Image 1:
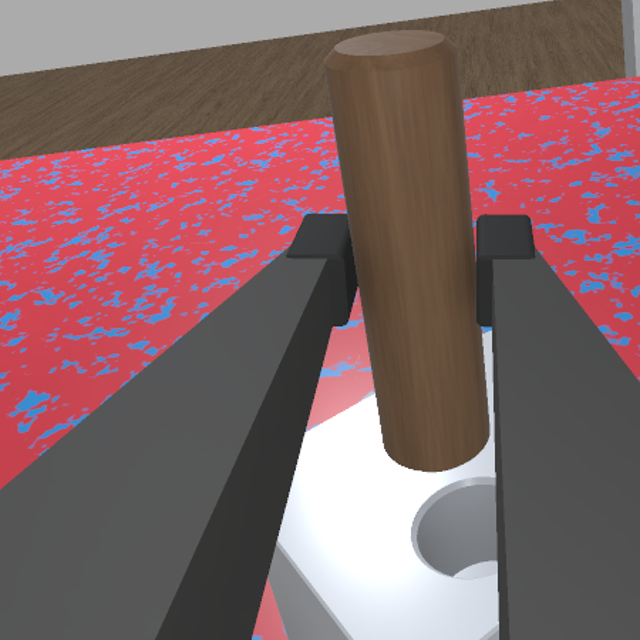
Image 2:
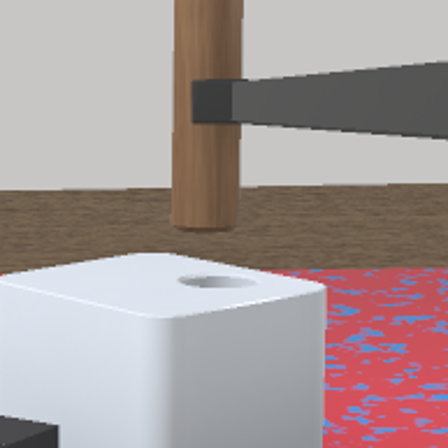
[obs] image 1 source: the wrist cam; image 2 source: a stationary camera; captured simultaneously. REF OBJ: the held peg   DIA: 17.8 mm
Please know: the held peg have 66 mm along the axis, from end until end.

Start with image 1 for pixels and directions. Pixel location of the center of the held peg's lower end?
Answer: (437, 440)

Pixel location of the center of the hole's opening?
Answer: (475, 524)

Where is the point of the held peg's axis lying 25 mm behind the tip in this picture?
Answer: (422, 311)

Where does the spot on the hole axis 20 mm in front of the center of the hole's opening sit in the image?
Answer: (458, 429)

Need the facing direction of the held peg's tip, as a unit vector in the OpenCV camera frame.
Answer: [0.07, 0.91, 0.41]

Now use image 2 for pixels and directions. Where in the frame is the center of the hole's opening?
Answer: (219, 280)

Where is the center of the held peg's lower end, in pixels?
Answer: (204, 229)

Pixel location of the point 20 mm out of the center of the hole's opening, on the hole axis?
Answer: (220, 207)

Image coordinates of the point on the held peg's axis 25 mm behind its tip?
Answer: (206, 136)

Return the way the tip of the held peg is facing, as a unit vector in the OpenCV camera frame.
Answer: [0.02, 0.99, 0.16]

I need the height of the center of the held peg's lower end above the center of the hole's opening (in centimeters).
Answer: 1.5

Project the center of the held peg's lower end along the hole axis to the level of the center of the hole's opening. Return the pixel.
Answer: (204, 283)

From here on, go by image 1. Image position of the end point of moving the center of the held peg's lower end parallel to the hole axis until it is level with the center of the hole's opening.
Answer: (450, 507)

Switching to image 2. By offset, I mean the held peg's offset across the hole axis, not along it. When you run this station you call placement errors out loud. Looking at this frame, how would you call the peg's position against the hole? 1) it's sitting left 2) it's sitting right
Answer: 1

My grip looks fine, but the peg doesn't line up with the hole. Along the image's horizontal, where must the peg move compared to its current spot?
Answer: To the right of it.

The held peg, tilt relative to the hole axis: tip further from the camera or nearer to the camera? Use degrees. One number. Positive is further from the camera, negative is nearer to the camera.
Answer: -3

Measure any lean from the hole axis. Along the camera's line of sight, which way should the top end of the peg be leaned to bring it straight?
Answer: Toward the camera

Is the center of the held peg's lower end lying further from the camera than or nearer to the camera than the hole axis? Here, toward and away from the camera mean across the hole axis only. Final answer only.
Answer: Nearer

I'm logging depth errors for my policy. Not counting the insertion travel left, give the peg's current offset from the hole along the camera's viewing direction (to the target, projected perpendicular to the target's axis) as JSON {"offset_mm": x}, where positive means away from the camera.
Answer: {"offset_mm": -5}
